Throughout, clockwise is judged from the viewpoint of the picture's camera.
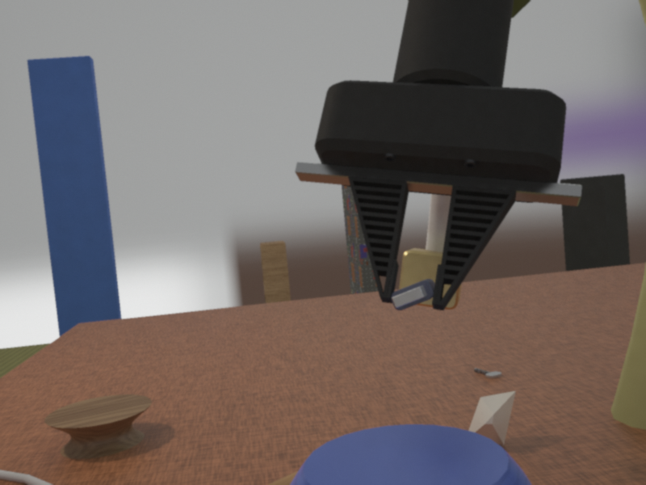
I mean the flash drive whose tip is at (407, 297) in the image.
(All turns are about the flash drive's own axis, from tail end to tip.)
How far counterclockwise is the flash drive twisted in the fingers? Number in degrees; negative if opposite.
+28.8

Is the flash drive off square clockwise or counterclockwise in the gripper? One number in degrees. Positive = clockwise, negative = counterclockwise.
-28.8
